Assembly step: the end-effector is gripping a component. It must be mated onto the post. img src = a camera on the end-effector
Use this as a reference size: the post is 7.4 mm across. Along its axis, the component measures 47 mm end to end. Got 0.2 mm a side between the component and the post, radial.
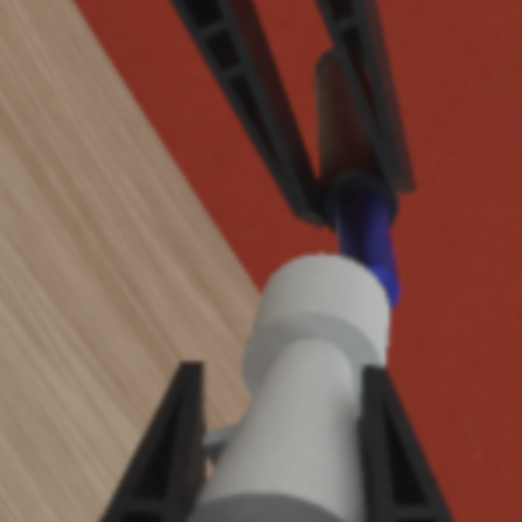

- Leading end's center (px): [324, 311]
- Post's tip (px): [371, 297]
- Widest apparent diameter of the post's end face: 38 px
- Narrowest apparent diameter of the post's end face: 33 px
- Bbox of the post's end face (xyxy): [352, 280, 390, 313]
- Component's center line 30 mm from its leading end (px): [294, 457]
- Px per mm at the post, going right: 8.1
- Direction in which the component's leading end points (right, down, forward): [0.13, -0.28, 0.95]
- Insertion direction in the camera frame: [0.02, -0.29, 0.96]
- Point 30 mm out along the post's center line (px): [388, 438]
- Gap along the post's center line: 4.1 mm
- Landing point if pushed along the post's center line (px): [323, 295]
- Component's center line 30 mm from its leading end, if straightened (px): [330, 461]
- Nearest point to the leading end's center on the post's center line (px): [373, 313]

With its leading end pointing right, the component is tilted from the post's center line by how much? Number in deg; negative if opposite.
7

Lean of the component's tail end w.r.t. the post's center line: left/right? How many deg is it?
Left, 7°

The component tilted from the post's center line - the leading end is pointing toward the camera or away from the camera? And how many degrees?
Away, 1°

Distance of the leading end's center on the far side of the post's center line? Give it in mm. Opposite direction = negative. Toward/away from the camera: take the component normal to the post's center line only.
-0.8

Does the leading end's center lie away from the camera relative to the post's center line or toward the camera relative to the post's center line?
Toward
